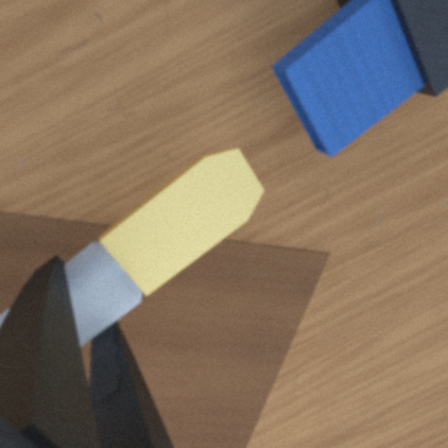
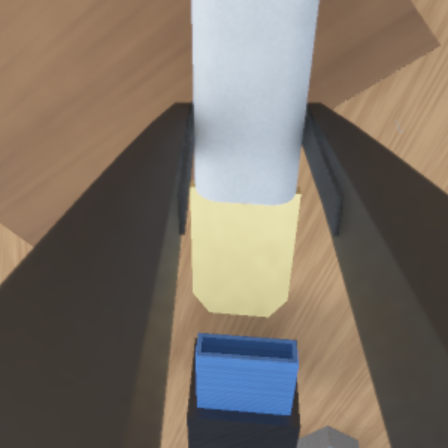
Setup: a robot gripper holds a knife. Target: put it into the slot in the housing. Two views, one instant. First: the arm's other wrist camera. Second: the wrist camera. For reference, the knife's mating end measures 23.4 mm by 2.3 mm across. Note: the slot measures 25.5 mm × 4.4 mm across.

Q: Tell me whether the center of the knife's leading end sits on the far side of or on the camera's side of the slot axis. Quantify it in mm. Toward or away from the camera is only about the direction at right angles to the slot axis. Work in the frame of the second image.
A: camera's side, 1.7 mm
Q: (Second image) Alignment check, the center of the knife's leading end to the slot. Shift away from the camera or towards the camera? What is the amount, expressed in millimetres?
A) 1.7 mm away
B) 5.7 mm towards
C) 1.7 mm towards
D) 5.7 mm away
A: A
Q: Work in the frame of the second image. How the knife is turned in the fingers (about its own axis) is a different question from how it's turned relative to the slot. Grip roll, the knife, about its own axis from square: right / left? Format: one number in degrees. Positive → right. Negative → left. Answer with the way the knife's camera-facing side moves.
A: -4
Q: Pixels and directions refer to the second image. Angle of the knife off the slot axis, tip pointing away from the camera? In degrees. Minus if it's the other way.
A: -2
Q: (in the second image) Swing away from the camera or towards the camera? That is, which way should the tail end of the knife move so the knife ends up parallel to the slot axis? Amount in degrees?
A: towards, 2°
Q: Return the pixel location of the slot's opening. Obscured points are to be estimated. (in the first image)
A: (301, 113)
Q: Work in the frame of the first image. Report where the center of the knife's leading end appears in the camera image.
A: (250, 169)
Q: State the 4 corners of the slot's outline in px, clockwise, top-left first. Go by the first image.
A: (275, 72), (284, 74), (326, 152), (316, 148)
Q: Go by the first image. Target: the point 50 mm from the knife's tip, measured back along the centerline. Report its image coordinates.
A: (101, 283)
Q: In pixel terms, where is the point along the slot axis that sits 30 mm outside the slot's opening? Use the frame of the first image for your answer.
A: (207, 188)
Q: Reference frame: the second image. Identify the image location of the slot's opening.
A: (246, 347)
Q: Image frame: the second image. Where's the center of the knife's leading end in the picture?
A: (238, 312)
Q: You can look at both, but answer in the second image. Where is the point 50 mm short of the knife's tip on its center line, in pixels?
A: (246, 159)
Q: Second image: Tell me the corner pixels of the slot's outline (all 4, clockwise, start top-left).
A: (202, 336), (292, 343), (293, 359), (201, 352)
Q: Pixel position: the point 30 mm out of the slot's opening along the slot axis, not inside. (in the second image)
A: (251, 279)
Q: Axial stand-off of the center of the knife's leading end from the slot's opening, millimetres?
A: 18.4 mm
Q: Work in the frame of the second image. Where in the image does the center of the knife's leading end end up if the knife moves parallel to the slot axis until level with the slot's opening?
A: (237, 352)
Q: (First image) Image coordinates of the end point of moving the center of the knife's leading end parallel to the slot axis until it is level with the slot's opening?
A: (309, 122)
